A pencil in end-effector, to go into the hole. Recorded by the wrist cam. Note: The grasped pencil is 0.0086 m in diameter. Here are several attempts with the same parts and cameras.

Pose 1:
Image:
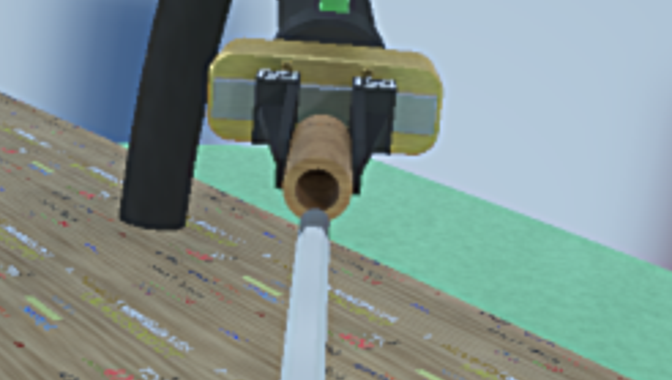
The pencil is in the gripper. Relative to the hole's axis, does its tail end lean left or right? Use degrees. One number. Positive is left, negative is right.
0
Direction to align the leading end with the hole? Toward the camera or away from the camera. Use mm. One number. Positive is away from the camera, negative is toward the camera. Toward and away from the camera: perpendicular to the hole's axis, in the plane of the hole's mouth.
0.0

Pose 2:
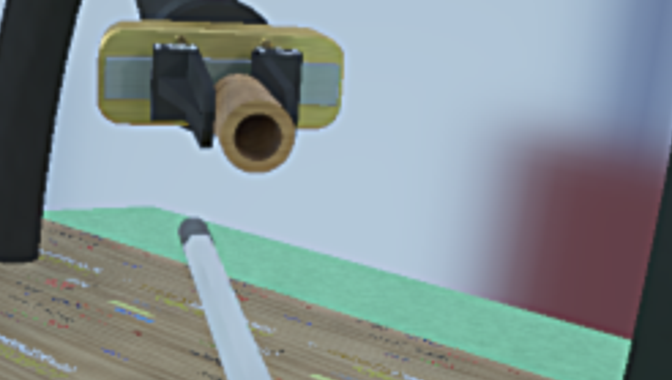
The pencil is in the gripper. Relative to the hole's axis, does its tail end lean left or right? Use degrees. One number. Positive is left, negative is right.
-3
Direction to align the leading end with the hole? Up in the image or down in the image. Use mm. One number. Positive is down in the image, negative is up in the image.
-23.2

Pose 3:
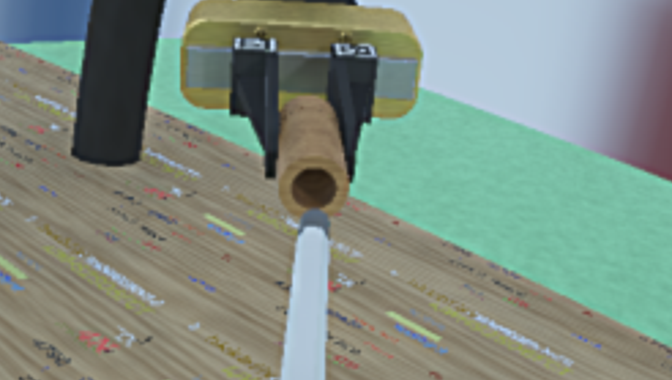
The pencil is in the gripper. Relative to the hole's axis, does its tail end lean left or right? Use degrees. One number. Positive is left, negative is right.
+3
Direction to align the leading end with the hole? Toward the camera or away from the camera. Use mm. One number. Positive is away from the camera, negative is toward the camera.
+0.2

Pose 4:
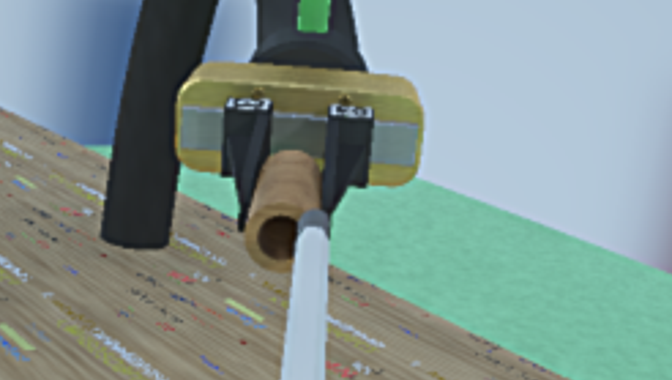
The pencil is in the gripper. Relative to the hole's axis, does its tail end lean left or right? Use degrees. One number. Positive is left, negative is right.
0
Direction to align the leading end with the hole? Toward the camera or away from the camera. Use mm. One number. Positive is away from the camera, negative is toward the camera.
+7.2

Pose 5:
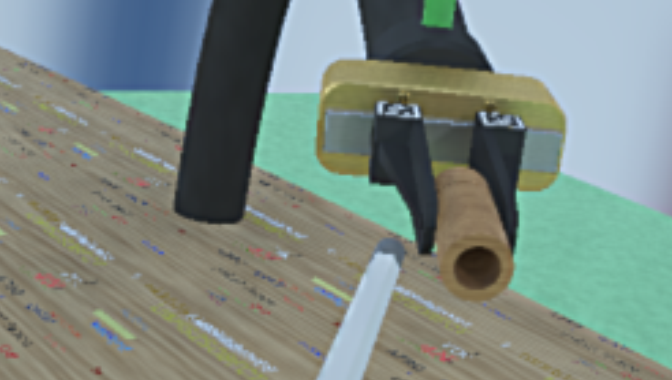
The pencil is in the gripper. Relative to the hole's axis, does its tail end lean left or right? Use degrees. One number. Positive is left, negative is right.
+8
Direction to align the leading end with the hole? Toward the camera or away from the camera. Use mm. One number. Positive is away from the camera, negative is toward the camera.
+10.6

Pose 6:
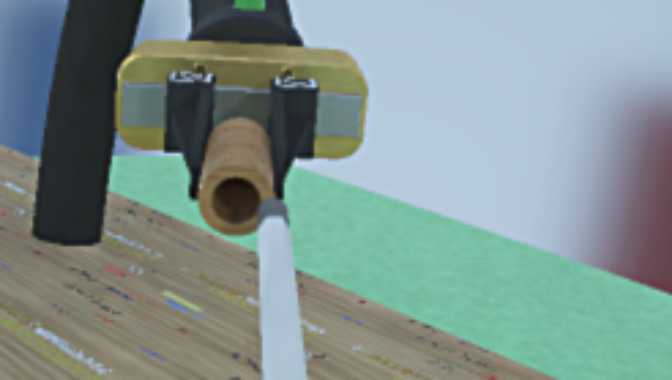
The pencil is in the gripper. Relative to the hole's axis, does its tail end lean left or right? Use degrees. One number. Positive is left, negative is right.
0
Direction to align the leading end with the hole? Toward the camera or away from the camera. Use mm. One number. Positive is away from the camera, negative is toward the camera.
-2.4
